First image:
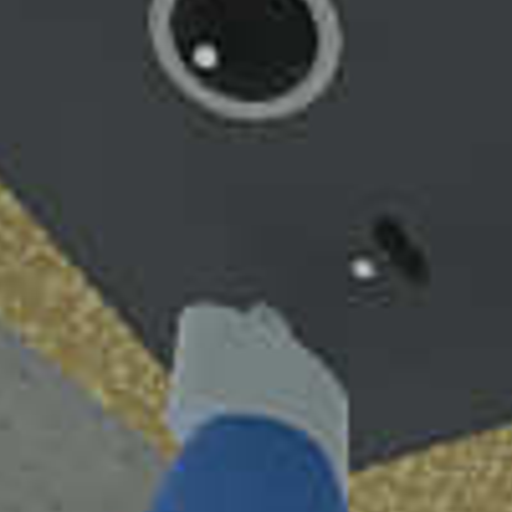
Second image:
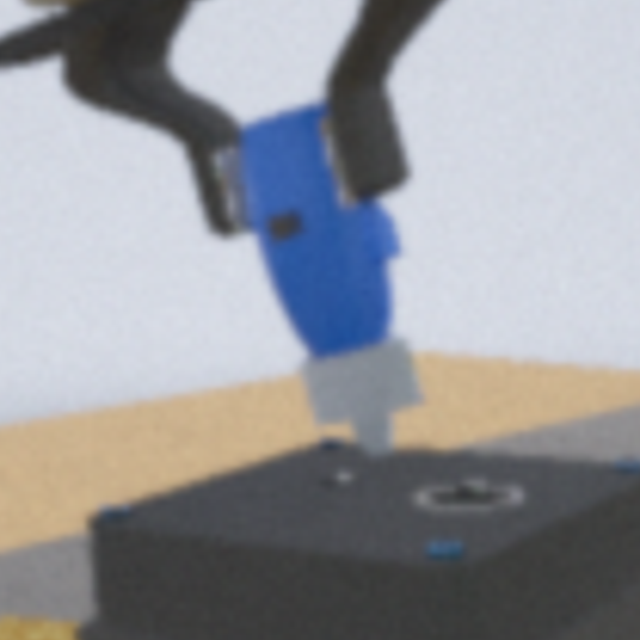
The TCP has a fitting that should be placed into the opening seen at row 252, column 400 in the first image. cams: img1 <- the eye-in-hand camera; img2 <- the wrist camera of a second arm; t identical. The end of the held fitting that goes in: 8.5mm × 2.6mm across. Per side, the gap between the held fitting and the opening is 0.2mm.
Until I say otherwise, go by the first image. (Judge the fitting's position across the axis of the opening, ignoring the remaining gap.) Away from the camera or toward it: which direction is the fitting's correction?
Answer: Toward the camera.

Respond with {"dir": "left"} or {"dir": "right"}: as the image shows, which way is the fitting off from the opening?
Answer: {"dir": "left"}

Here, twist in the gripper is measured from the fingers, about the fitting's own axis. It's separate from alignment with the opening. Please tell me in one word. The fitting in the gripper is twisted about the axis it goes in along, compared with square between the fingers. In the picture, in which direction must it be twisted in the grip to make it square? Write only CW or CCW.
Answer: CW

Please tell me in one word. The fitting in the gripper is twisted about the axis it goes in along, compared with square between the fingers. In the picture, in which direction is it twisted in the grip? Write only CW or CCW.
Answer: CCW

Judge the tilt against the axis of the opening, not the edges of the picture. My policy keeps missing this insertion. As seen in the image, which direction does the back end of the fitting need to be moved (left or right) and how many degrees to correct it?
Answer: Left, 13 degrees

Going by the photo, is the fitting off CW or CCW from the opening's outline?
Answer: It's off 8° CCW.

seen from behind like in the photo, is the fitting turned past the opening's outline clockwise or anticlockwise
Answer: anticlockwise
